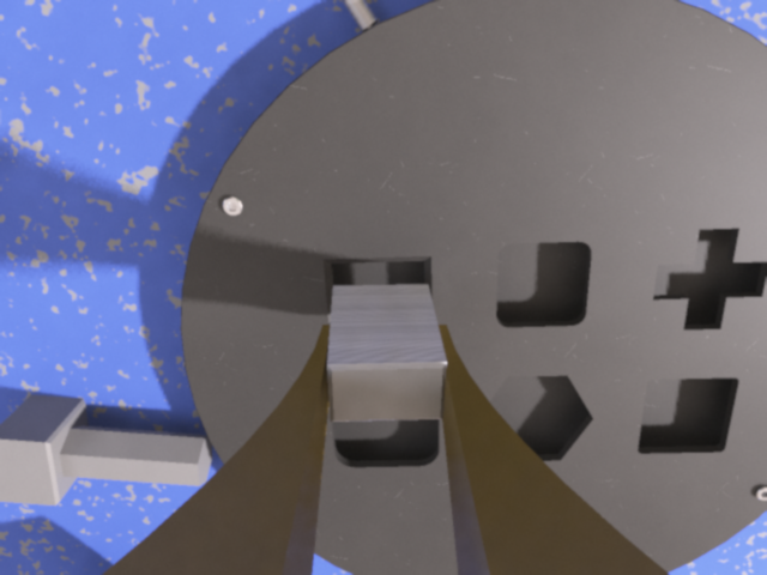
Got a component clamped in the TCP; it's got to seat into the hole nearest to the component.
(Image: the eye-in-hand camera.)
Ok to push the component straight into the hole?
No. Tilt the component's rear end 4° left and 4° to the near side, pivoting on its tip. Roll it 2° counterclockwise, as seen from its rear end. Shift the component 1 mm left and 2 mm to the near side. Then push it straight in.
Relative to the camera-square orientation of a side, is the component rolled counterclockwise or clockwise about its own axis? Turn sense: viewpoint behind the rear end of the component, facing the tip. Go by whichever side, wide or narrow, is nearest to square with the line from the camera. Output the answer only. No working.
Clockwise
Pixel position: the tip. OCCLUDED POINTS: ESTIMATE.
x=380, y=308
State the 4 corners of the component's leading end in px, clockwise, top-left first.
x=336, y=287, x=424, y=285, x=422, y=328, x=338, y=330
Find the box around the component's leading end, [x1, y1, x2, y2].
[336, 285, 424, 330]
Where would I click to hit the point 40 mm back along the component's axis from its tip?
x=387, y=392
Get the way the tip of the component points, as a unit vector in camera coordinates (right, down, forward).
[-0.04, -0.44, 0.90]
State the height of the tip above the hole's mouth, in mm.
8 mm
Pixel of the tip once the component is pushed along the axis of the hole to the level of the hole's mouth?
x=381, y=297
